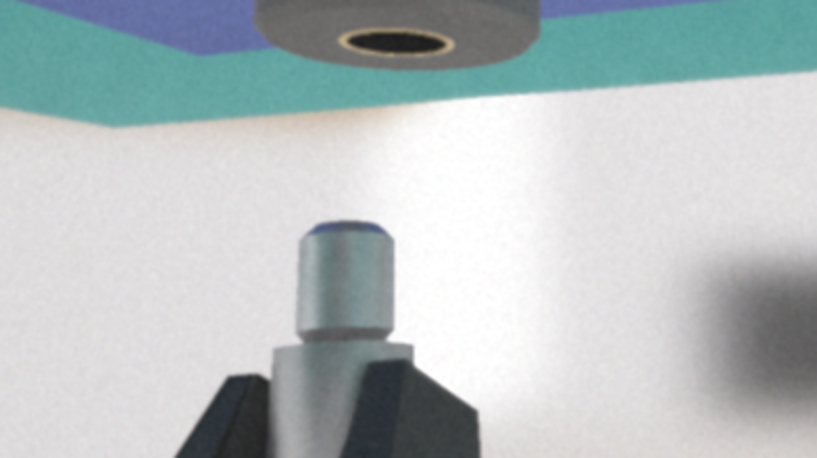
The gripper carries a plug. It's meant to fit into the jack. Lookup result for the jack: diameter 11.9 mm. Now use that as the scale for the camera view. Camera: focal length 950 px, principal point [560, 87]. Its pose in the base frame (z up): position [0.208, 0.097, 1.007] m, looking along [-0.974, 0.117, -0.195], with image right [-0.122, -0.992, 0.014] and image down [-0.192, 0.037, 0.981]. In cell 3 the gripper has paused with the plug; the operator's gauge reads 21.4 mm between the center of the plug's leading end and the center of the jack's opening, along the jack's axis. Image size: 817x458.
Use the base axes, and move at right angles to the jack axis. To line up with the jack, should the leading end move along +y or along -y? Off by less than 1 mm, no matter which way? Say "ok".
-y
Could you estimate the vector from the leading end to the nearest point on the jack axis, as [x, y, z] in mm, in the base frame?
[4.4, -6.6, 0.1]
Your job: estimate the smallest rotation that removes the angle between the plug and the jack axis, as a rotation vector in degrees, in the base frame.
[-4, -8, 0]
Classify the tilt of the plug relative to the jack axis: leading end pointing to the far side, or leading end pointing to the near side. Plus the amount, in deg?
8.7 degrees to the far side
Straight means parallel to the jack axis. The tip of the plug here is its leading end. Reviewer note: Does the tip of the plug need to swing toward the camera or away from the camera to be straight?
The tip needs to swing 8.7° toward the camera.
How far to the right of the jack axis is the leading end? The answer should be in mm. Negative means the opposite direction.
-4.9
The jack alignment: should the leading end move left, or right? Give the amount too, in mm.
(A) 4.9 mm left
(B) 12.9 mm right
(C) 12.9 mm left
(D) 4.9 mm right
D
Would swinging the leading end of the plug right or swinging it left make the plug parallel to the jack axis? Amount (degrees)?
1.1 degrees right
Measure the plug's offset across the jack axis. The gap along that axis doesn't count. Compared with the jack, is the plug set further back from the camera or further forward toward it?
Further back
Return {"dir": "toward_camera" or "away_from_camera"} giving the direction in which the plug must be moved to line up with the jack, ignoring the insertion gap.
{"dir": "toward_camera"}
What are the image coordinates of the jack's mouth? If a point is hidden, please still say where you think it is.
[397, 43]
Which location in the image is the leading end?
[348, 226]
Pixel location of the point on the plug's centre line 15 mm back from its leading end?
[344, 356]
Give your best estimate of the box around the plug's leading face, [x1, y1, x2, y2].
[314, 219, 381, 233]
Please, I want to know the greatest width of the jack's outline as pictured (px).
101
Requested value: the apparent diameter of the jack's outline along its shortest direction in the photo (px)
24
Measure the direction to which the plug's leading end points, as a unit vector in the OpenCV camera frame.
[-0.05, -0.94, 0.33]
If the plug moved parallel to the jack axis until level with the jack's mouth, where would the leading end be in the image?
[355, 53]
